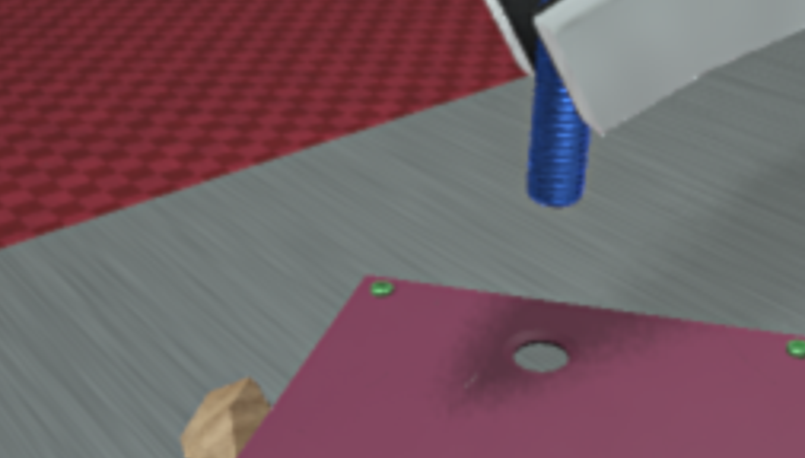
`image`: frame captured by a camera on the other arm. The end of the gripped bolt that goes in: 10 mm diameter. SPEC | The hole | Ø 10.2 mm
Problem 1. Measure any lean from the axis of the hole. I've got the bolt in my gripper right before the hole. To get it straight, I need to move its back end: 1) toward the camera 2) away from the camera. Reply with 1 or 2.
2
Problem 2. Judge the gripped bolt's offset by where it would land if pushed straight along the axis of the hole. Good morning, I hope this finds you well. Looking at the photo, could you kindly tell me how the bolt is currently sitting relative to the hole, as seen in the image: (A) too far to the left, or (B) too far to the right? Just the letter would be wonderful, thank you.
B
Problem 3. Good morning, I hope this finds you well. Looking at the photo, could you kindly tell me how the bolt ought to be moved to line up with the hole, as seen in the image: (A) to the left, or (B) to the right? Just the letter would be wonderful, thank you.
A
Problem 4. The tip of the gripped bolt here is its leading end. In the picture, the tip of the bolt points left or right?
left
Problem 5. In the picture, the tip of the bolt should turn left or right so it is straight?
right
